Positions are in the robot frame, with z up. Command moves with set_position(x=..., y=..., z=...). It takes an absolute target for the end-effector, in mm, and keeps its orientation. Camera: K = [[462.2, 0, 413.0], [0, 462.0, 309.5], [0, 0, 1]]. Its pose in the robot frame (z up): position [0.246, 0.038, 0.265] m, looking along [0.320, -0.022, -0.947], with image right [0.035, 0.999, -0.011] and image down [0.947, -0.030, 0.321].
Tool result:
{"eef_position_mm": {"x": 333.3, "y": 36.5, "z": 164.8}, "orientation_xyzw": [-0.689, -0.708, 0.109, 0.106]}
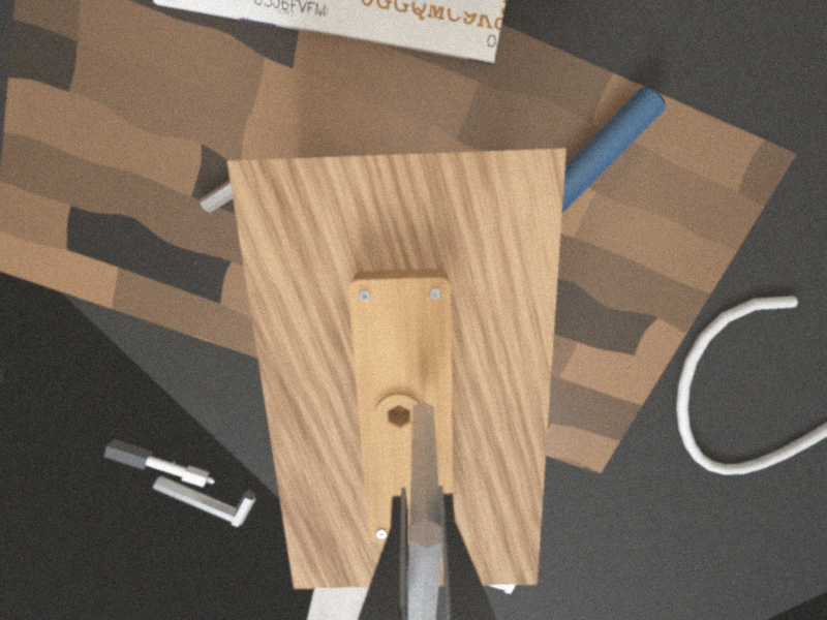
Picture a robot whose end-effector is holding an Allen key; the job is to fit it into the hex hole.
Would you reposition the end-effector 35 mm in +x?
set_position(x=368.3, y=36.5, z=164.8)
